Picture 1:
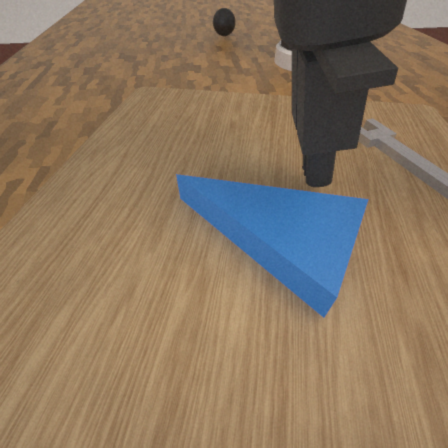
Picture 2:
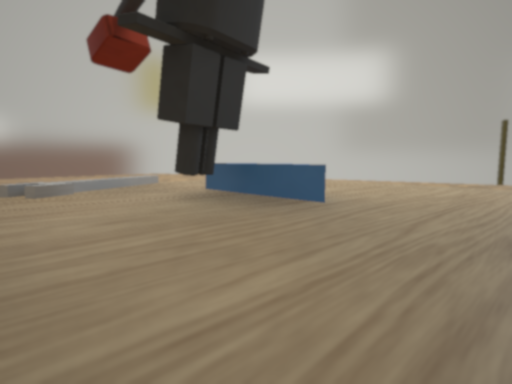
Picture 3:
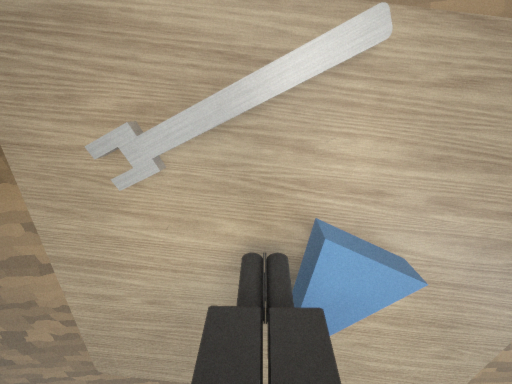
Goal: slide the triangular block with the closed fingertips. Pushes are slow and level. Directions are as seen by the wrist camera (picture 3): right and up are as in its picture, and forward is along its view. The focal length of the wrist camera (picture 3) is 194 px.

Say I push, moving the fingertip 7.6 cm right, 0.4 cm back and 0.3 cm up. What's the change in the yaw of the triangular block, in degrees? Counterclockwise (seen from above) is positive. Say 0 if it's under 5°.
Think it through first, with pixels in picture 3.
The push goes from [264, 261] to [386, 258].
In picture 3, it goes mostly right.
The center of mass is at [333, 288]. Projected to the push's height, it's at [335, 293].
The push's line passes above the center of mass.
Pushing right, above the center of mass, turns it clockwise.
Answer: -52
